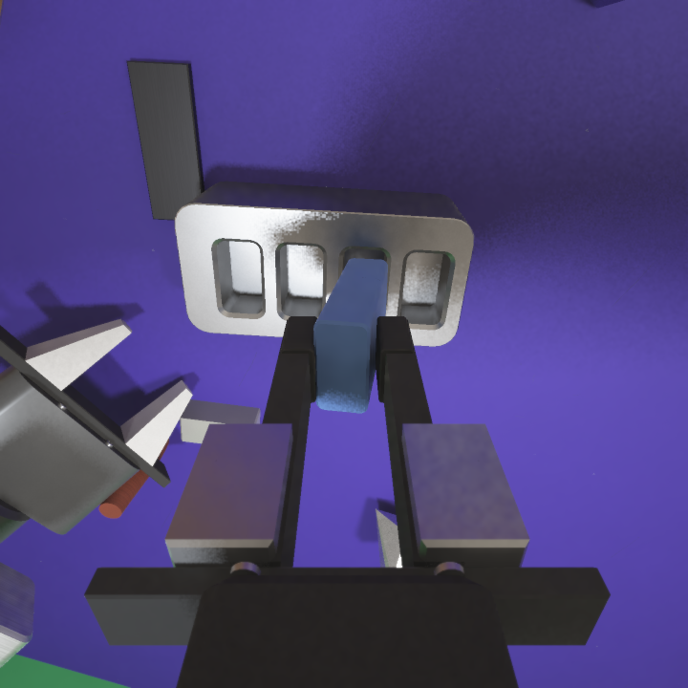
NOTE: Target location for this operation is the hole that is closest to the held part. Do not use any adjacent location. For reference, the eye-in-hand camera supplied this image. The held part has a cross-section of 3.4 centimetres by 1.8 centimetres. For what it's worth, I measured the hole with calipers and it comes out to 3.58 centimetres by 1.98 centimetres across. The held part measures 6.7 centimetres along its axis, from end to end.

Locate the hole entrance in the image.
(362, 288)
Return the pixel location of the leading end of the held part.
(366, 295)
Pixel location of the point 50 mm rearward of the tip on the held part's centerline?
(349, 345)
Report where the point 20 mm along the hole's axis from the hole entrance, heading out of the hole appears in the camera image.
(362, 306)
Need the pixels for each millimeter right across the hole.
2.2
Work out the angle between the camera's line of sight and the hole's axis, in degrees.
23°
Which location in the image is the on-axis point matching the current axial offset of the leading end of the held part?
(362, 294)
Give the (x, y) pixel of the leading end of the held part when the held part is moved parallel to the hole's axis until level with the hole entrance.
(366, 288)
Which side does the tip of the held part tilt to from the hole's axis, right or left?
Right
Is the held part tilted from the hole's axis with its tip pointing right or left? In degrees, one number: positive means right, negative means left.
7
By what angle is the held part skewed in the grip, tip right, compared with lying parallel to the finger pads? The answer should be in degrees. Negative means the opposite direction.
9
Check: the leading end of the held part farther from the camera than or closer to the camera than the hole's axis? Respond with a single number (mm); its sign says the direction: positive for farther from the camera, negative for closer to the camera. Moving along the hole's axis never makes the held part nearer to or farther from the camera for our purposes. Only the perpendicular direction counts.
0
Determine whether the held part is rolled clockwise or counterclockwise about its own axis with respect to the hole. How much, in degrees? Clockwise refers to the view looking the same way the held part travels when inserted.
Counterclockwise, 3°
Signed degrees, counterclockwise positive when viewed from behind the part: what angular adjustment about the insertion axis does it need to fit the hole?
-3
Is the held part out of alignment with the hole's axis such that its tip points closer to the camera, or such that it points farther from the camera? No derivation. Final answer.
Farther
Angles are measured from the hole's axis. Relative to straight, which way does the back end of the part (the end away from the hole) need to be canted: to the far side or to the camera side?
Far side
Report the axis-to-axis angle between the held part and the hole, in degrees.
7°
